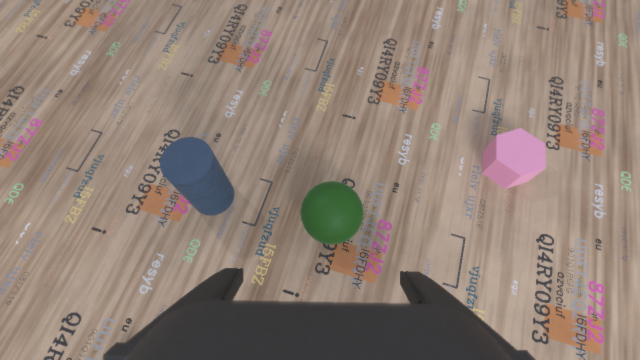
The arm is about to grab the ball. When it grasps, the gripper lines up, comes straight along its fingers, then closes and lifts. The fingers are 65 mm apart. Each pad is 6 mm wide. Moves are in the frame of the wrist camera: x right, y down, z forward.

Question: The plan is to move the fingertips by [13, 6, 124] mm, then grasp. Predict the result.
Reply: A finger catches its edge, and pushes it aside.

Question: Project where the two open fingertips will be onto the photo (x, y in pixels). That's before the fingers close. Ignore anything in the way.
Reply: [295, 240] and [381, 241]

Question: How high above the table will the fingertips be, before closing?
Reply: 14 mm

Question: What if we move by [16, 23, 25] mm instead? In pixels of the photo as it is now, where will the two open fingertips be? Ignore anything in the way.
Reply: [287, 307] and [421, 310]

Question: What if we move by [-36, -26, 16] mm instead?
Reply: [172, 208] and [313, 211]

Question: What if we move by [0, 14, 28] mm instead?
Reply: [255, 288] and [387, 290]

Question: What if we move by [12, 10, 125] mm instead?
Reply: [294, 245] and [380, 246]

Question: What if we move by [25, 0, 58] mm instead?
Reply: [308, 248] and [421, 250]

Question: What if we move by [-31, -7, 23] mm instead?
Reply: [188, 247] and [323, 249]

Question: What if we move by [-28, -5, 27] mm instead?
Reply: [198, 250] and [330, 252]

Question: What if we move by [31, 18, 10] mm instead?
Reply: [318, 309] and [464, 312]
